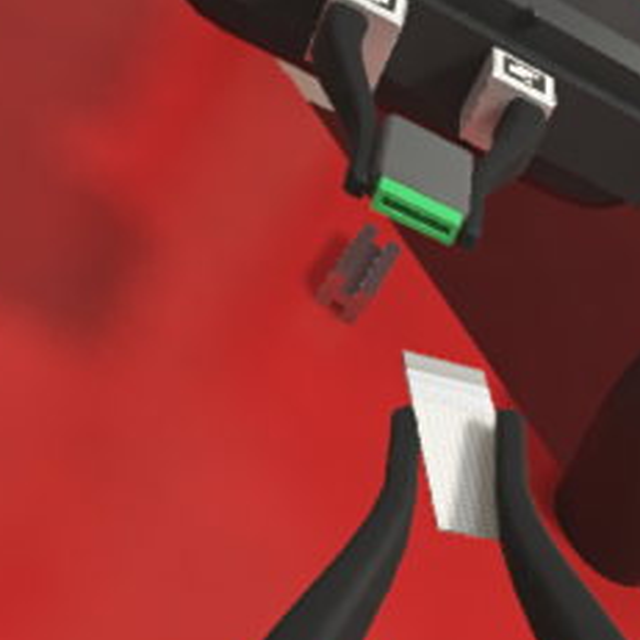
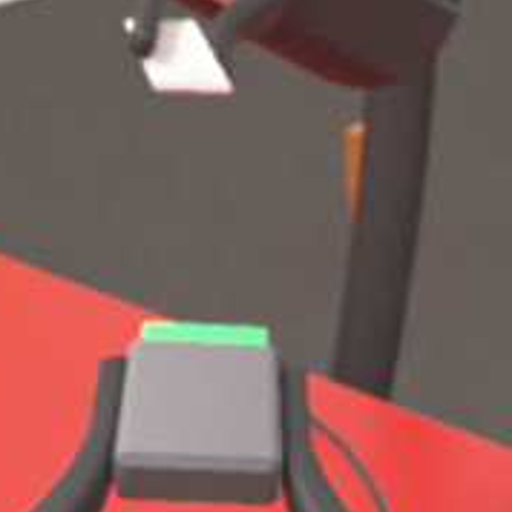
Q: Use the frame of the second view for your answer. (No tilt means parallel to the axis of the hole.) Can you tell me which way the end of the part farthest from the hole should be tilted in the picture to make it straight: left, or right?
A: Right
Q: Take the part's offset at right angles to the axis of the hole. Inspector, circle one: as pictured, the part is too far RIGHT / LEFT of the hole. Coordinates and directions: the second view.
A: Left
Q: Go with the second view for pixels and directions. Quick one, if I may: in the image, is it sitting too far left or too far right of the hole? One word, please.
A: left
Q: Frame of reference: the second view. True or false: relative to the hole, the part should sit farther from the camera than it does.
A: True
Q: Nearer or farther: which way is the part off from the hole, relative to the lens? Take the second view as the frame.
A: Nearer
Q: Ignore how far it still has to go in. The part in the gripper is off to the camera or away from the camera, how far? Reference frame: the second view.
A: To the camera, 10.8 mm.
